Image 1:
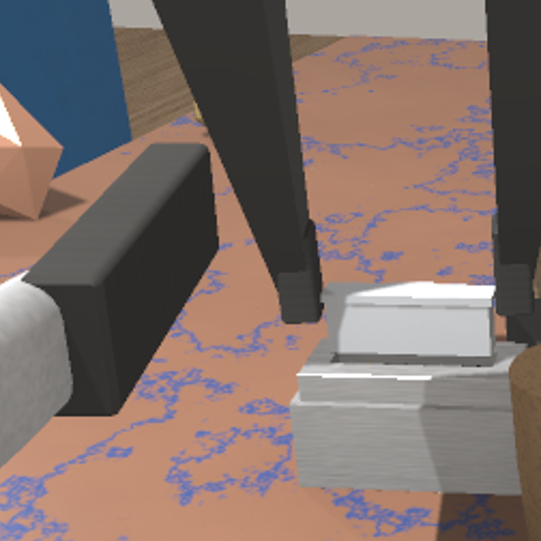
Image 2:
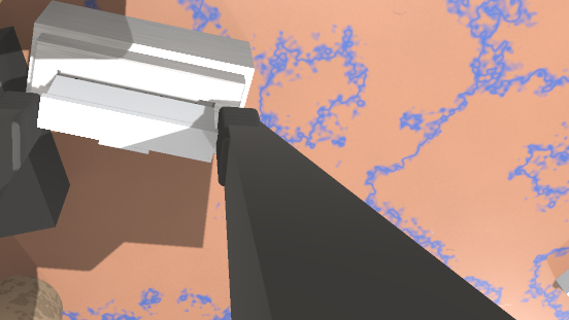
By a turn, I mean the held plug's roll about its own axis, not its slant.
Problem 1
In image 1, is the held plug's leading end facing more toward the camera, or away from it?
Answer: Away
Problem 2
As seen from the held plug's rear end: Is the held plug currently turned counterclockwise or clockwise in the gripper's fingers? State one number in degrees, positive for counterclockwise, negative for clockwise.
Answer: -8
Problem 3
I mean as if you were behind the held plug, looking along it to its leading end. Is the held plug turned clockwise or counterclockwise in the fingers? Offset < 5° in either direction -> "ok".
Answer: Clockwise
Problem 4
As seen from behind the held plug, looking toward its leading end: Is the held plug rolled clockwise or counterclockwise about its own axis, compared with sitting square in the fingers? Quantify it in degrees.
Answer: Clockwise, 8°
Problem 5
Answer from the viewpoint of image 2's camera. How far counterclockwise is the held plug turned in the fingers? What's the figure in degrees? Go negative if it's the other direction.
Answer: -8
